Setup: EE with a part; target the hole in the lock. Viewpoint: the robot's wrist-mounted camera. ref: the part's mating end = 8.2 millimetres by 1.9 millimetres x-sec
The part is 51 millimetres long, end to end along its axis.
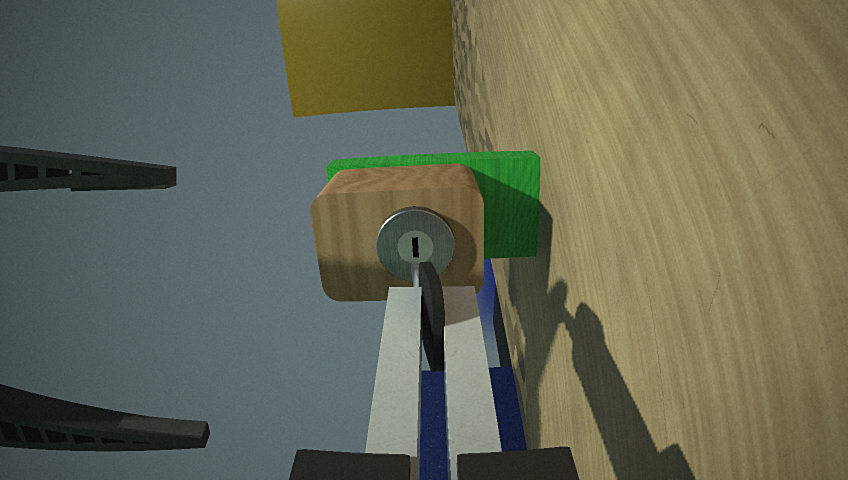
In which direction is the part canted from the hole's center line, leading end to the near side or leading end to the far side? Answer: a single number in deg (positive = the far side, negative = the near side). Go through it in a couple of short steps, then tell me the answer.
Leading end at (413, 269)
50 mm back along its center line: (438, 336)
If it were straight, that would be at (407, 360)
The difference has a component of 23.6 px to the near side
At about 3.18 px/mm, that's 23.6 / 3.18 = 7.4 mm
Its rear end leans asin(7.4 / 50) = 9° that way, so its leading end points to the far side
Answer: 9
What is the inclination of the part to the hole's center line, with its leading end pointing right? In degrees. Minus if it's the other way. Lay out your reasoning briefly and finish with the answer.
Leading end at (413, 269)
50 mm back along its center line: (438, 336)
If it were straight, that would be at (407, 360)
The difference has a component of 29.2 px right
At about 4.07 px/mm, that's 29.2 / 4.07 = 7.2 mm
Its rear end leans asin(7.2 / 50) = 8° that way, so its leading end points left
Answer: -8
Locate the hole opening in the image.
(415, 247)
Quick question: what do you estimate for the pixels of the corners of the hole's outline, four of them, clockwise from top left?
(411, 237), (417, 237), (419, 257), (413, 257)
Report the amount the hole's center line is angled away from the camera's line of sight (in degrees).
24°
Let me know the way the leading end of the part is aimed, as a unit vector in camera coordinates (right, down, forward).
[-0.15, -0.25, 0.96]
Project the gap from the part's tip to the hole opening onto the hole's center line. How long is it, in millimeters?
19.1 mm
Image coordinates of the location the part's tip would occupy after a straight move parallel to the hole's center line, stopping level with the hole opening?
(415, 247)
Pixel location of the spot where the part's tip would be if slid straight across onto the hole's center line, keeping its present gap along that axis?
(413, 269)
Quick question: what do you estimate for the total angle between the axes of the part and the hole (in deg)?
12°
